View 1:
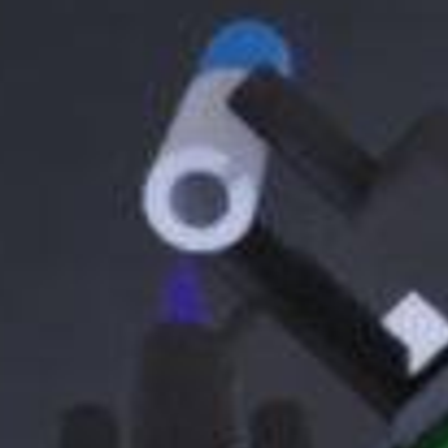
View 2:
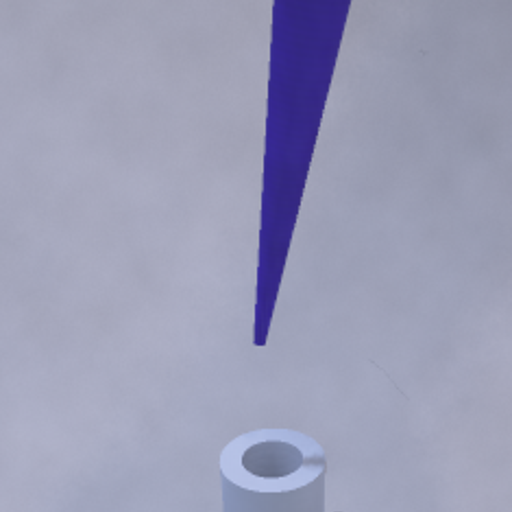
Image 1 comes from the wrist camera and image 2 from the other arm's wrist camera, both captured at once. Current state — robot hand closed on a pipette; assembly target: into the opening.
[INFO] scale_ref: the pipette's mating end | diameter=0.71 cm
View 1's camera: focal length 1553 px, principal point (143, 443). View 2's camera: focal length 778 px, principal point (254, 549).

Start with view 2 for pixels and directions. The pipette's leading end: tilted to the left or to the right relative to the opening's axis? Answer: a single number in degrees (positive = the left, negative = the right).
+10

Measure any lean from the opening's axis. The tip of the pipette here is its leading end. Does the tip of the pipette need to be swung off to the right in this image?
Yes.

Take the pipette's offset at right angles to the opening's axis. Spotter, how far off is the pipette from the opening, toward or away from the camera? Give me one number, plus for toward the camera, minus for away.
+1 mm

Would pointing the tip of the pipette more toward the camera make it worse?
No
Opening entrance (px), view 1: (199, 200)
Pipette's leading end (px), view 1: (181, 262)
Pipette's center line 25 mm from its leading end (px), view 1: (182, 328)
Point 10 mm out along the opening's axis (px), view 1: (189, 228)
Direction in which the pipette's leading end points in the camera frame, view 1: [0.02, -0.39, 0.92]
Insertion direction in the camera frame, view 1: [0.15, -0.48, 0.86]
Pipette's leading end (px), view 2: (259, 342)
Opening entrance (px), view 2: (272, 458)
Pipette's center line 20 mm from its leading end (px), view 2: (287, 160)
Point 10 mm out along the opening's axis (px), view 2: (270, 392)
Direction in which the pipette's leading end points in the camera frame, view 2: [-0.13, 0.70, 0.70]
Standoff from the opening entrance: 17 mm
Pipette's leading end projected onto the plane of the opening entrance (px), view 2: (263, 463)
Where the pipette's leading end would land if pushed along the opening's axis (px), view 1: (199, 211)

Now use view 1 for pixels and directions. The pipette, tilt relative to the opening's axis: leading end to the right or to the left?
Left

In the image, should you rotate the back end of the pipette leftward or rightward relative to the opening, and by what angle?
Leftward, 5°
